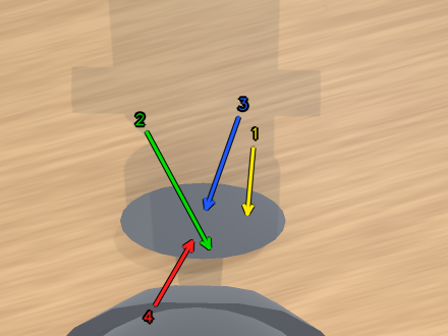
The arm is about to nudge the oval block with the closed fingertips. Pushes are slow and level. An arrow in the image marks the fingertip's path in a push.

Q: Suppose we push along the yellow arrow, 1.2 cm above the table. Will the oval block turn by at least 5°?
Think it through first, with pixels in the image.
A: The push goes from [253, 148] to [247, 213].
In the image, it goes mostly down.
The center of mass is at [203, 222].
The push's line passes right of the center of mass.
Pushing down, right of the center of mass, turns it clockwise.
Answer: Yes
